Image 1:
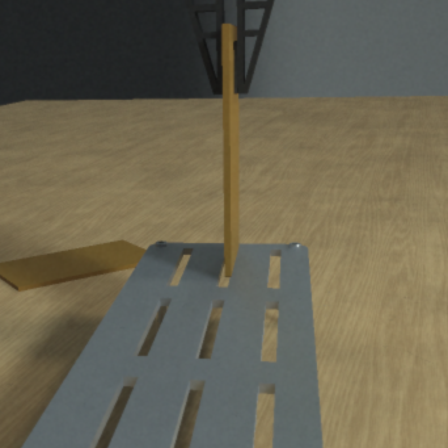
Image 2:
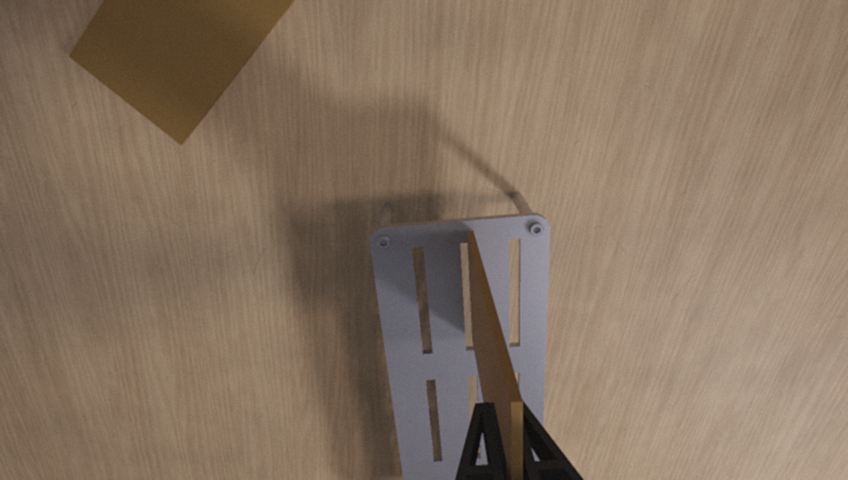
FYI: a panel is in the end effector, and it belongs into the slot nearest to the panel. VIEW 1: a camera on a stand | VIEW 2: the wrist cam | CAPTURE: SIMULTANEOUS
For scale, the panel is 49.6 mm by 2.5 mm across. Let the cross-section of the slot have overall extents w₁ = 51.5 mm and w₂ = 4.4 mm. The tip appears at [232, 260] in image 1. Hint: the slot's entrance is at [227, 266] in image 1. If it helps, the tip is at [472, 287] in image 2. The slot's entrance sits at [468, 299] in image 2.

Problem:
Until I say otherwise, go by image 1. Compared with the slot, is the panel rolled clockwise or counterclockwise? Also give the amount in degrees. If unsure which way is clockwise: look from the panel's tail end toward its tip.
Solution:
0°

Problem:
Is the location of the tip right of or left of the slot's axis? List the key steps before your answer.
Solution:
Tip at [232, 260], slot at [227, 266]
Gap along the axis ≈ 0.8 mm
Pushed straight in, it lands at [232, 262]
Its miss has a component of 5.3 px right
Scale that way ≈ 2.48 px/mm
Offset = 5.3 / 2.48 = 2.1 mm
=> right

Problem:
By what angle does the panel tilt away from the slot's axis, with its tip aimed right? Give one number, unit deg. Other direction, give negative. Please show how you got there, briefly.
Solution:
Tip at [232, 260]
50 mm back along its center line: [231, 136]
If it were straight, that would be at [232, 136]
The difference has a component of 1.1 px left
At about 2.59 px/mm, that's 1.1 / 2.59 = 0.4 mm
Its tail end leans asin(0.4 / 50) = 0° that way
=> 0

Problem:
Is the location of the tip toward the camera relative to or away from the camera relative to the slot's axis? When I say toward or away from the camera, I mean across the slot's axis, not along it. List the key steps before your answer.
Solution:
Image 1: tip at [232, 260], slot at [227, 266]
Image 2: tip at [472, 287], slot at [468, 299]
Let g be the gap along the axis, d the offset away from image 1's camera, and s the offset to the right in image 1
s ≈ 2.1 mm
In image 1 it looks 2.5 mm out along the axis: 0.96 g + 0.29 d = 2.5
In image 2 it looks -4.4 mm out along the axis: 0.54 g - 0.84 d + 0.05 s = -4.4
Solving: g = 0.8 mm, d = 5.9 mm
=> away

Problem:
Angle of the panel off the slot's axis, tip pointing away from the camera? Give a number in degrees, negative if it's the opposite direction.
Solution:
-2

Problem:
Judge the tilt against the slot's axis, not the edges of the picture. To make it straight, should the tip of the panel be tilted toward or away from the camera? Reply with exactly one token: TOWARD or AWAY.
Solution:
AWAY
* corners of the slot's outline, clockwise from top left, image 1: [226, 248], [236, 249], [227, 286], [215, 286]
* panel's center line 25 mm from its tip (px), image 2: [480, 322]
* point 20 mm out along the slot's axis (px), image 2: [474, 328]
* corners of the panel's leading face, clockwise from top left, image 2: [466, 230], [473, 230], [478, 338], [472, 339]
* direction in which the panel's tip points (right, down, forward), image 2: [-0.01, -0.39, 0.92]
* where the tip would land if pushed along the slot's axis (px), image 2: [472, 286]
